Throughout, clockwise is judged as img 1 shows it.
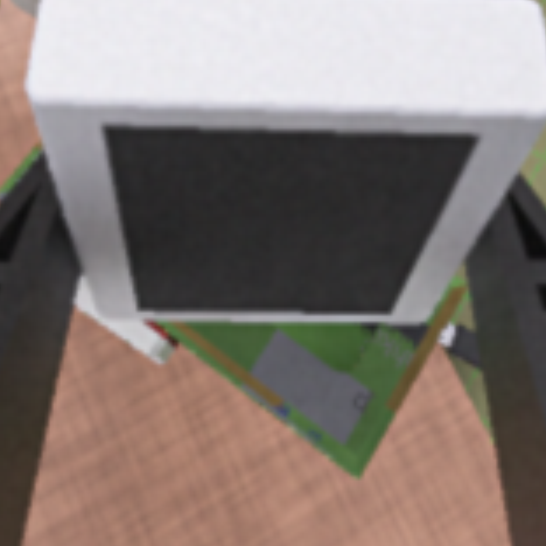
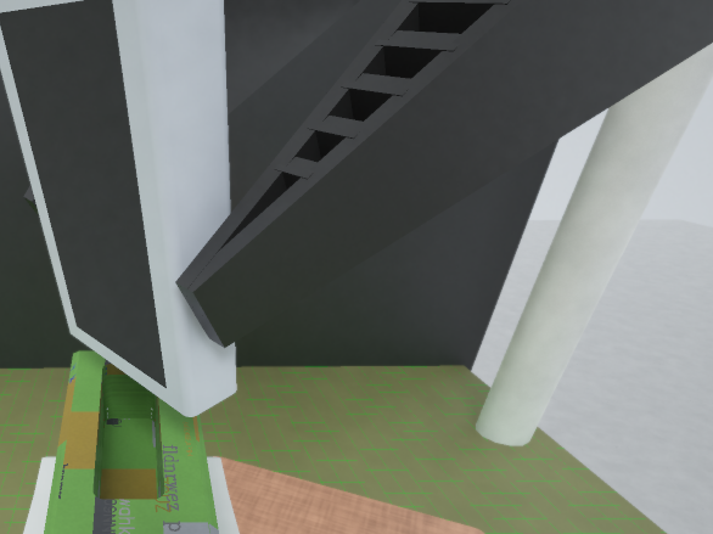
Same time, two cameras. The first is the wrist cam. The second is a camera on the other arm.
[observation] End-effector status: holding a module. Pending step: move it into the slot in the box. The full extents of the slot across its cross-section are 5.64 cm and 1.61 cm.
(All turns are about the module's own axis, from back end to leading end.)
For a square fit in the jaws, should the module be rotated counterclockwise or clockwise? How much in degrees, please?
0°
